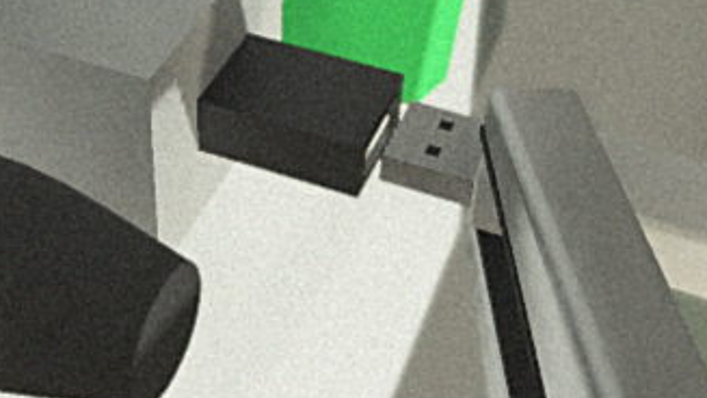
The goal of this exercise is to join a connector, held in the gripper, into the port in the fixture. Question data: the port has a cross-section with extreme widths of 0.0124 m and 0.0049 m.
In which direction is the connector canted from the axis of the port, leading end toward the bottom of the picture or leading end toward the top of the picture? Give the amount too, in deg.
0°

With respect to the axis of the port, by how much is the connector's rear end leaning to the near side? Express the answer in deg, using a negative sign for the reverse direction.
0

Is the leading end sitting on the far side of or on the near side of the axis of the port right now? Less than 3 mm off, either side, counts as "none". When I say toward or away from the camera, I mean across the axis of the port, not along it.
none
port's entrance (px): (381, 135)
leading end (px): (395, 139)
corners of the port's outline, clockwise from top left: (399, 92), (396, 121), (363, 179), (366, 150)
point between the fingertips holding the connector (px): (517, 161)
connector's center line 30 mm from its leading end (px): (631, 207)
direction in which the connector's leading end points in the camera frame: [-0.91, -0.26, 0.31]
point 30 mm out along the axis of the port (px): (617, 202)
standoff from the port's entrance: 1.8 mm
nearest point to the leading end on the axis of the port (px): (395, 139)
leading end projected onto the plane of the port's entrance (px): (381, 135)
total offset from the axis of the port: 0.0 mm
